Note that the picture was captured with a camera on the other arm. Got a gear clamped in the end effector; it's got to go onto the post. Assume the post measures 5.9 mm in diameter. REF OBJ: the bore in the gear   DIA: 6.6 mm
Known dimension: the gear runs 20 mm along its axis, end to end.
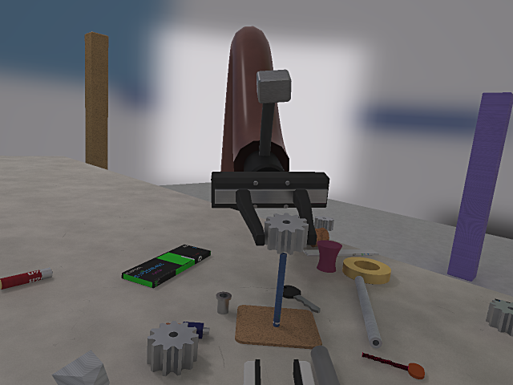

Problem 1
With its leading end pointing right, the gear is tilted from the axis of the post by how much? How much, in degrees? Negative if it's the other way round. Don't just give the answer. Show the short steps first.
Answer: Leading end at [285, 243]
10 mm back along its center line: [285, 232]
If it were straight, that would be at [286, 232]
The difference has a component of 0.3 px left
At about 1.22 px/mm, that's 0.3 / 1.22 = 0.2 mm
Its top leans asin(0.2 / 10) = 1° that way, so its leading end points right
Answer: +1
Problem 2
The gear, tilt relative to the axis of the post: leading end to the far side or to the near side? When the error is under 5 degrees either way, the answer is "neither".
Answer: far side
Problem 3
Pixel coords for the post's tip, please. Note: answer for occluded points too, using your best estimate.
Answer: [283, 253]
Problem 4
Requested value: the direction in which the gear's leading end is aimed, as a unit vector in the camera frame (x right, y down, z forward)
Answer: [-0.03, 0.93, 0.37]
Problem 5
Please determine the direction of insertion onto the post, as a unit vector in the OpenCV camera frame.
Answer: [-0.08, 0.98, 0.18]
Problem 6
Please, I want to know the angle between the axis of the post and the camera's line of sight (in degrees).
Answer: 70 degrees
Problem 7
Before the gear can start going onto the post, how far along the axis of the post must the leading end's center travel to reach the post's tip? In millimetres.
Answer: 9.6 mm
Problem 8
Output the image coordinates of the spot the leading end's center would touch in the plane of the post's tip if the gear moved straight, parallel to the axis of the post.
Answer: [283, 254]
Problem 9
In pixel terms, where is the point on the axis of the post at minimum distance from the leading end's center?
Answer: [284, 243]
